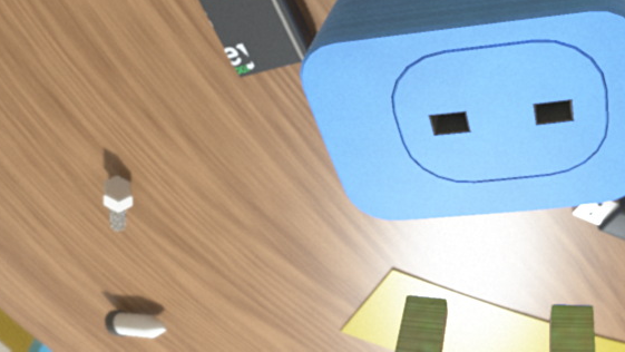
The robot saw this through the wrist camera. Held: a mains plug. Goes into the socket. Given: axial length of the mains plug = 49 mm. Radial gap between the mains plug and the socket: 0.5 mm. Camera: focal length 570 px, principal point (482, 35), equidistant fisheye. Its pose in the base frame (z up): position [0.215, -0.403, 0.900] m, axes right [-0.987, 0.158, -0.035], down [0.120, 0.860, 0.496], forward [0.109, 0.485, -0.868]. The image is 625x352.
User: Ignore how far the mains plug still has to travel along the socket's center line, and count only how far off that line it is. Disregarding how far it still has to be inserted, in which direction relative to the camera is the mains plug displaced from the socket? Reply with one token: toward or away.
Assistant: away
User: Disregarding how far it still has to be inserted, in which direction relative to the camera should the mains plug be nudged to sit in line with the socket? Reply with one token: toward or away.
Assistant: toward
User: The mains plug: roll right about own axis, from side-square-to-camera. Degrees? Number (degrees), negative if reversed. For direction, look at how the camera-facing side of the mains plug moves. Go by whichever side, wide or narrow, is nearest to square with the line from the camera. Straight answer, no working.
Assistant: -1
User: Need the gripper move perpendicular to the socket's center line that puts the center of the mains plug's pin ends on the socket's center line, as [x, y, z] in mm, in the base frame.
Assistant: [-0.1, -2.3, 0.0]
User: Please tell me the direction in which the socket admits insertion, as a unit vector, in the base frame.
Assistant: [0.00, 0.00, -1.00]
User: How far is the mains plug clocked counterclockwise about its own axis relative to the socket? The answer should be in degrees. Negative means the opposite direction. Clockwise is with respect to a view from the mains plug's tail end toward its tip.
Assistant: -9
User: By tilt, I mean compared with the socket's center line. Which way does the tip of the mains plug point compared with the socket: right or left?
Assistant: Right
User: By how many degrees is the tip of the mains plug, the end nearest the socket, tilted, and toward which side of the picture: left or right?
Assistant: 3° to the right
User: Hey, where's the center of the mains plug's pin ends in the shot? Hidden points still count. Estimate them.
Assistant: (499, 306)
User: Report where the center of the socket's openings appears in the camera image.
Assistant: (501, 118)
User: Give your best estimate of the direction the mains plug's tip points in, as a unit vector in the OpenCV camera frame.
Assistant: [0.08, -0.50, 0.86]
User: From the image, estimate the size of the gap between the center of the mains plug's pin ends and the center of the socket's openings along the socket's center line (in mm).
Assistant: 44.8
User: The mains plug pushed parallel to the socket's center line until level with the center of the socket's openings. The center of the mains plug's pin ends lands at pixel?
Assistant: (502, 126)
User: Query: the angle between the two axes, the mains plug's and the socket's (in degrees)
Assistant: 3
